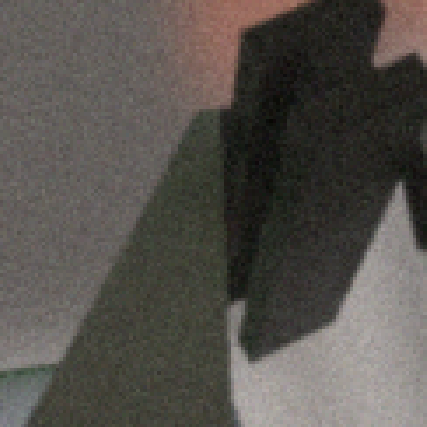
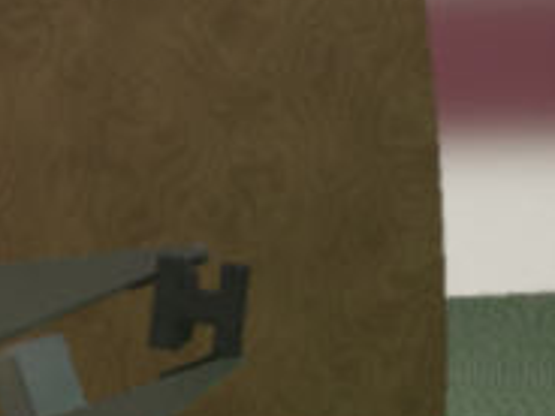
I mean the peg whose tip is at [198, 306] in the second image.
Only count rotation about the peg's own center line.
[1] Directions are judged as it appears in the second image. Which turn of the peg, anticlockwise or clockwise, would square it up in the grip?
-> anticlockwise
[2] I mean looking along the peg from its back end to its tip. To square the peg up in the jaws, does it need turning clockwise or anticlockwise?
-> clockwise
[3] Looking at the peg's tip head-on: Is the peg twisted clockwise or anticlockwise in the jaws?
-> clockwise
